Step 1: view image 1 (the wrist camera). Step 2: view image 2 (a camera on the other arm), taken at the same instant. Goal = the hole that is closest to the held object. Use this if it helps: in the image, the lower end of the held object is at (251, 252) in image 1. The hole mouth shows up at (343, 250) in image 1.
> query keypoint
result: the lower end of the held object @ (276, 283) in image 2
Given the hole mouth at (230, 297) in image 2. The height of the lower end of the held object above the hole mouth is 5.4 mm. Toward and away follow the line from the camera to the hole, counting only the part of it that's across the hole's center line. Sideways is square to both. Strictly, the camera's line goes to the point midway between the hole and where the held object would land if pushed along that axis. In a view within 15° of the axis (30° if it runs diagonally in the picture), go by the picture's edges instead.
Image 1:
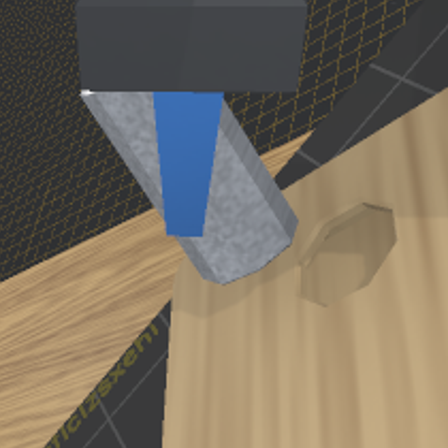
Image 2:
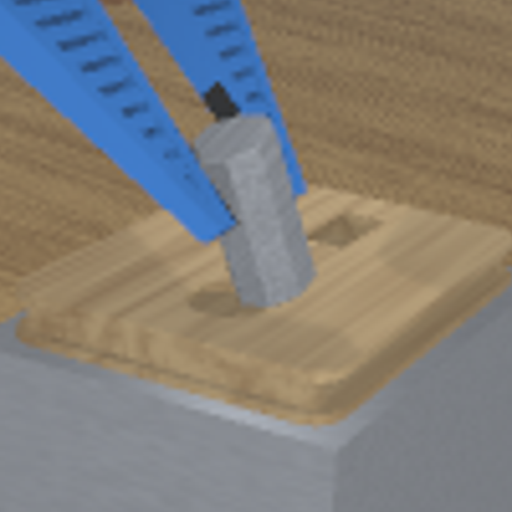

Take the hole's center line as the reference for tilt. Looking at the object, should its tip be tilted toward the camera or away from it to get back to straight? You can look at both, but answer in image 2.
toward
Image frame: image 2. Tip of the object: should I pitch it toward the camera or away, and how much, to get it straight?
Toward, 12.1°
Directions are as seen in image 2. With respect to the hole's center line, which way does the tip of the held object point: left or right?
Right
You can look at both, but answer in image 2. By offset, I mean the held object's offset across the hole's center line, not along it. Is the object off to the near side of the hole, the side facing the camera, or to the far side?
near
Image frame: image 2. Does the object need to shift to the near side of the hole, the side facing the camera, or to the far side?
far
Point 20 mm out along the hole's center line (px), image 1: (231, 155)
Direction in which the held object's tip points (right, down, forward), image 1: [0.56, 0.77, 0.31]
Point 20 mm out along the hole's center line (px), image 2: (236, 183)
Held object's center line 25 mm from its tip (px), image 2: (238, 153)
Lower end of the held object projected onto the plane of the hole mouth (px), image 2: (274, 314)
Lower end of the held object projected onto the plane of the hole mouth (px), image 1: (280, 275)
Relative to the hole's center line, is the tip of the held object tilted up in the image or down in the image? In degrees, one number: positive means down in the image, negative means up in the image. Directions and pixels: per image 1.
+16.9
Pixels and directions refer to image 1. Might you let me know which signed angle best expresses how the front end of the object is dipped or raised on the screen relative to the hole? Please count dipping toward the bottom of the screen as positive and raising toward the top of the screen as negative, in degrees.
+16.9°
